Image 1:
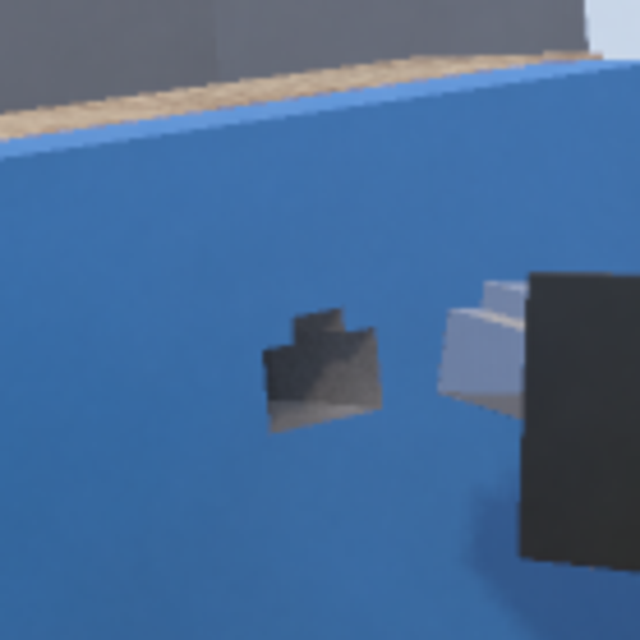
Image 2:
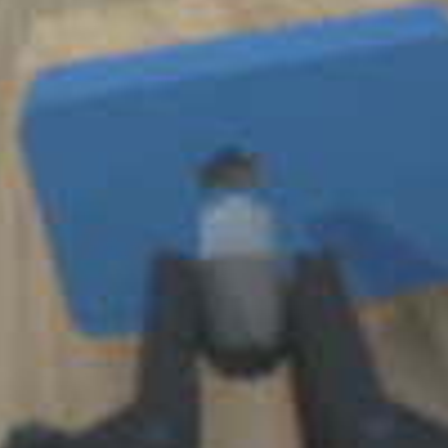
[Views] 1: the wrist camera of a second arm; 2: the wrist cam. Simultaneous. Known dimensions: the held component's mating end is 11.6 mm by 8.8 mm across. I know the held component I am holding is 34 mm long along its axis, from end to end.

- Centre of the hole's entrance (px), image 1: x=323, y=379
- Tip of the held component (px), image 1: x=497, y=350

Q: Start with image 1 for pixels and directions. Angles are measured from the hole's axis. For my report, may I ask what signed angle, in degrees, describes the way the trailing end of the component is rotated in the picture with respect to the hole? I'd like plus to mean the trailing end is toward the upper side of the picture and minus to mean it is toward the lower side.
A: -9°

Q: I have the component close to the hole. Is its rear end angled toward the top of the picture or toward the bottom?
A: Bottom

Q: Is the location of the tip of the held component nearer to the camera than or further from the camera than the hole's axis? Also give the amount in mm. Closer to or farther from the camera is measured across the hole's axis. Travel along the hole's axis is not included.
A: 0 mm
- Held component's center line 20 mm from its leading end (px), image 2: x=241, y=298
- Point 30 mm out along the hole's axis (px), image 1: x=565, y=397

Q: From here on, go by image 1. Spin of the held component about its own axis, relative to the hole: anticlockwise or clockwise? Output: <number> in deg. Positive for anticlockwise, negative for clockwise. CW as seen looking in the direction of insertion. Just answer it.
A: -10
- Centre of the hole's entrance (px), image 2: x=229, y=175
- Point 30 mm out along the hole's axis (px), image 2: x=239, y=259
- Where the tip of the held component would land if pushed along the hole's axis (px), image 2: x=227, y=160
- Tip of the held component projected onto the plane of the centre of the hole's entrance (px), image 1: x=321, y=340
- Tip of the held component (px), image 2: x=234, y=220

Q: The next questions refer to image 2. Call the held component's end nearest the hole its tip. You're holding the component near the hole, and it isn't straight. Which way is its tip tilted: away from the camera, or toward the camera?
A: toward
